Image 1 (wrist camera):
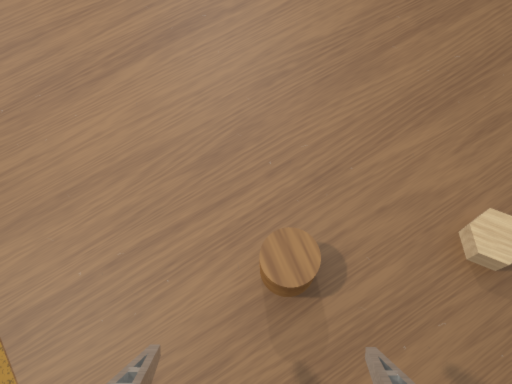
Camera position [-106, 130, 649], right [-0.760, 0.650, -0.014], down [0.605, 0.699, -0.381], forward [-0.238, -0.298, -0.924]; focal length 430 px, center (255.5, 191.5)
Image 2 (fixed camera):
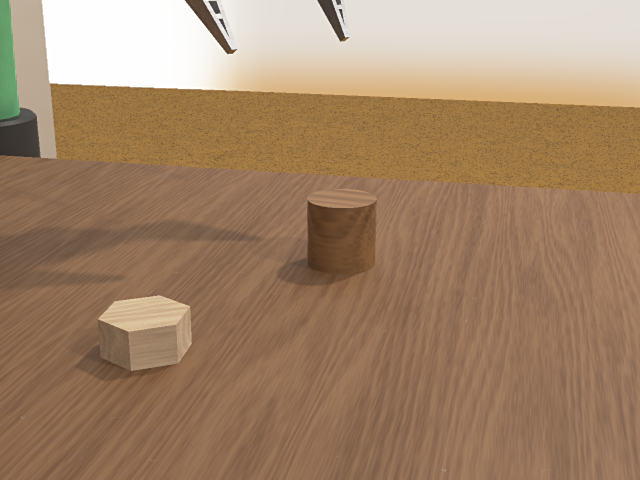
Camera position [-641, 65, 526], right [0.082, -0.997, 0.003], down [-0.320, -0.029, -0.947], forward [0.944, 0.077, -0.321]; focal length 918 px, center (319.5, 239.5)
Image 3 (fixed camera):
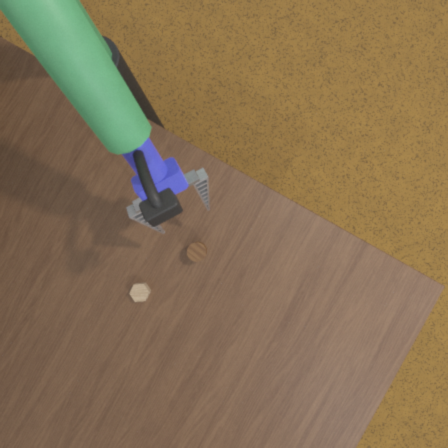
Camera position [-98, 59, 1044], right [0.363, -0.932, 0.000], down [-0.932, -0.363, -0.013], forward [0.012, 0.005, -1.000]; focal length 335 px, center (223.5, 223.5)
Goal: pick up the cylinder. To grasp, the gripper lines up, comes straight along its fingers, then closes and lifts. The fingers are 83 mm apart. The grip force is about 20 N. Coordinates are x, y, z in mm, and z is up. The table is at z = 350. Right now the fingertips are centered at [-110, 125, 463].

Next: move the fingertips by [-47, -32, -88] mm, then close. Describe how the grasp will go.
It's held firmly, and lifts cleanly.
